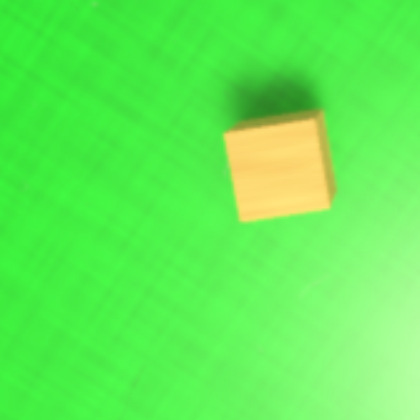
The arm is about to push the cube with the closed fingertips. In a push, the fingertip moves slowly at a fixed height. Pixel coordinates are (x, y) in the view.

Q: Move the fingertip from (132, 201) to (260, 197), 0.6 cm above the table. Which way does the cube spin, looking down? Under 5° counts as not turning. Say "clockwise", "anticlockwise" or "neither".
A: anticlockwise
